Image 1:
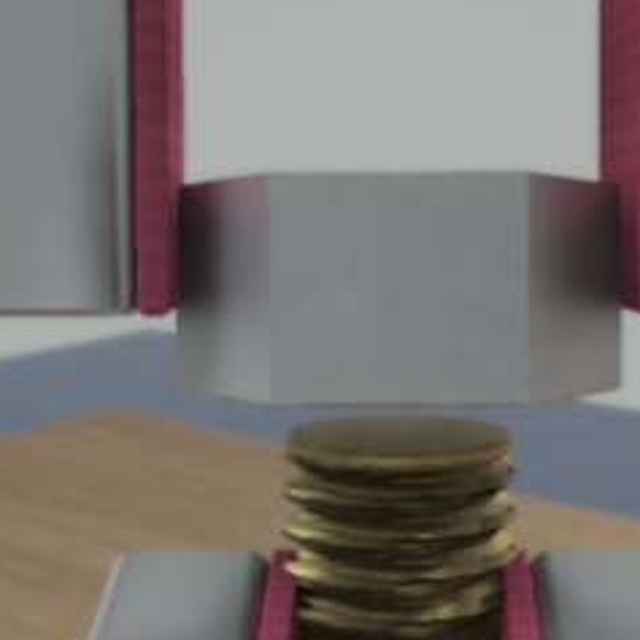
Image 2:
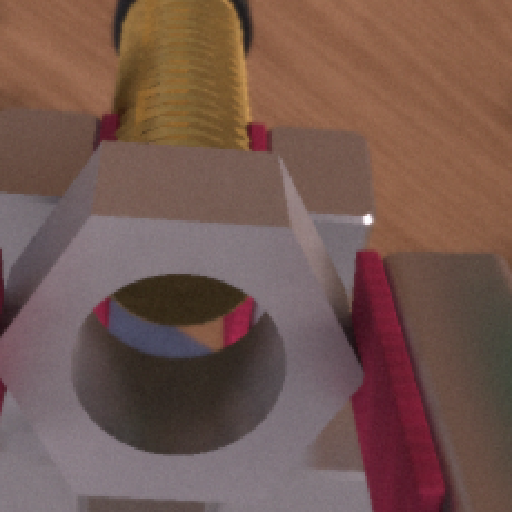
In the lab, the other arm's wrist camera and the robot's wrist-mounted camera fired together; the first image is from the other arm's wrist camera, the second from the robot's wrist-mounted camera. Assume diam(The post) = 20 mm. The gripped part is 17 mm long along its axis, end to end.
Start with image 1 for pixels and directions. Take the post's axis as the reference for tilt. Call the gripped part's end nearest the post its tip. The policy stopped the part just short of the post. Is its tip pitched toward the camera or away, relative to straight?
Its tip is pitched toward the camera.
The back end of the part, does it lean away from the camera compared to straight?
Yes
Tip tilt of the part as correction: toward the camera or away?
As correction, the tip should be tilted 3.2° away from the camera.
